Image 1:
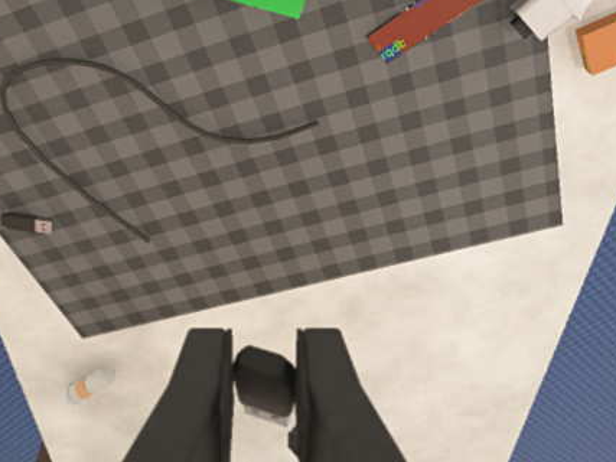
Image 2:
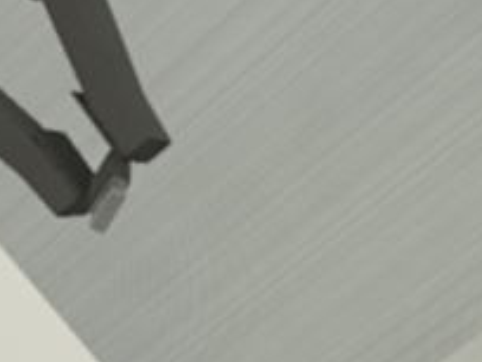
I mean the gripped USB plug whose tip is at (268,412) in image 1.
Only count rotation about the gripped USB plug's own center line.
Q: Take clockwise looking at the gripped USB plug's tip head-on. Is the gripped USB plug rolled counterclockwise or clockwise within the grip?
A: counterclockwise
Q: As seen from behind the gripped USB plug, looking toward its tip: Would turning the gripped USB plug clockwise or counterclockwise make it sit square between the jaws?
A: counterclockwise
